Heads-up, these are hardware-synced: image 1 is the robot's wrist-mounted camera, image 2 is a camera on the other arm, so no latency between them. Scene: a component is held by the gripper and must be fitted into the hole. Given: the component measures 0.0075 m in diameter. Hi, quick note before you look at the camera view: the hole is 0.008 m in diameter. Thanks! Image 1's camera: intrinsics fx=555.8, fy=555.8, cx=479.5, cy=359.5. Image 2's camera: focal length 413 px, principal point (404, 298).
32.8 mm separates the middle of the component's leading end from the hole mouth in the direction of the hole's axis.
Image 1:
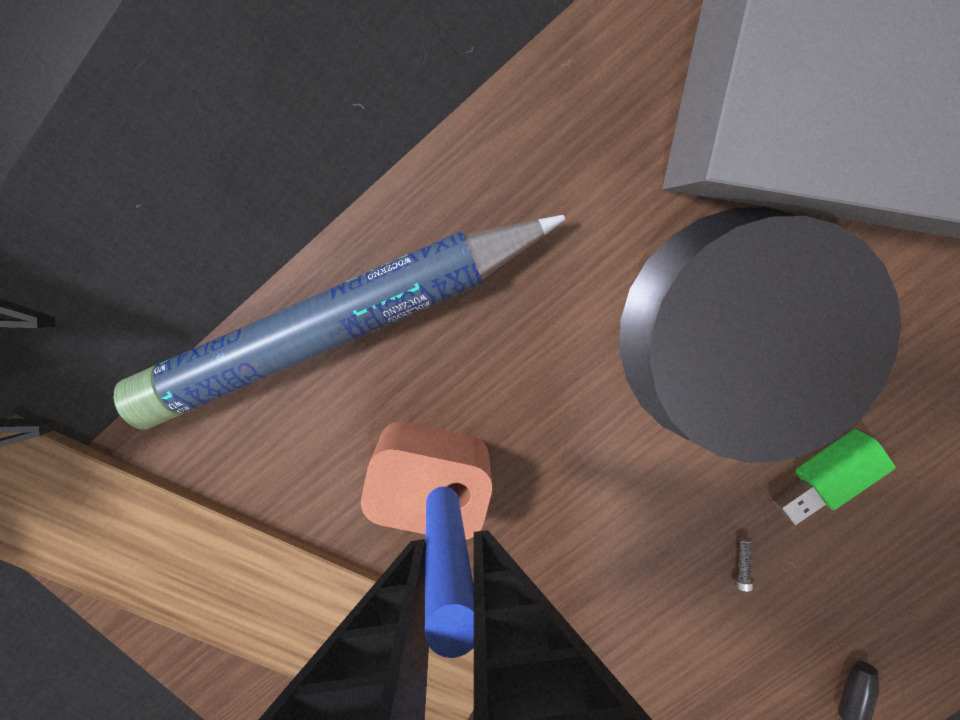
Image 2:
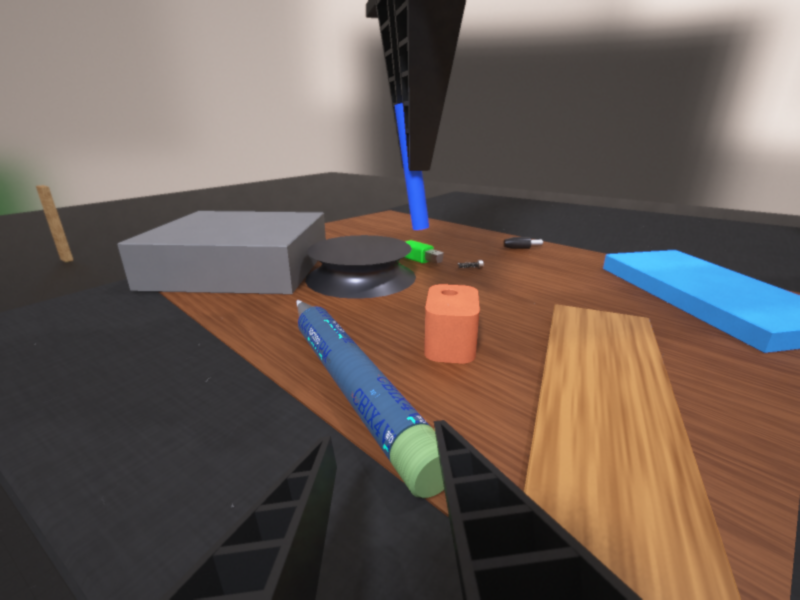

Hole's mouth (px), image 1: (456, 496)
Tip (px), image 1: (442, 502)
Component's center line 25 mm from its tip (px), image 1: (446, 549)
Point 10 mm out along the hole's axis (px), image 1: (455, 513)
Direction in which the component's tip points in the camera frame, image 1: [-0.09, -0.08, 0.99]
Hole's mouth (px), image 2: (449, 292)
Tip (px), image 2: (420, 227)
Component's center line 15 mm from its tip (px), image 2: (416, 193)
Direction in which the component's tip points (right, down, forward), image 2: [0.15, 0.93, 0.34]
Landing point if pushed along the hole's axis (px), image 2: (419, 295)
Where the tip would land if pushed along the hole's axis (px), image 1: (447, 447)
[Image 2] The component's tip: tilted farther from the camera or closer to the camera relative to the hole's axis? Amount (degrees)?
2 deg closer
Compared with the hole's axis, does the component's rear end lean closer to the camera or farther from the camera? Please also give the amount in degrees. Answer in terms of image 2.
2 deg farther
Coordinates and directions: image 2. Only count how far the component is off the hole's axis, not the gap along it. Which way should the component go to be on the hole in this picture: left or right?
right
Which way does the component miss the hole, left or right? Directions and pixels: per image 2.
left
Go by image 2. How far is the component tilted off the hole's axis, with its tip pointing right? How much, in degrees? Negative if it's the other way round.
9
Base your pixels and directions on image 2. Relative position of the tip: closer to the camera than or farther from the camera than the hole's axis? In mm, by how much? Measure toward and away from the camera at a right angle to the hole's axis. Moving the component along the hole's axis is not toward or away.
5.2 mm closer
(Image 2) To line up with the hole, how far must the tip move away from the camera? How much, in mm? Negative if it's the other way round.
5.2
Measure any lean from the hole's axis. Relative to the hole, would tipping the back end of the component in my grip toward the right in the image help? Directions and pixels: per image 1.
No
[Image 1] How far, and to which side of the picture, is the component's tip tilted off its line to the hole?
3° to the left
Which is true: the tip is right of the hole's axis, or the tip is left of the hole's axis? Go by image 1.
Left
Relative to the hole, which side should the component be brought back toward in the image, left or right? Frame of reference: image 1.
Right
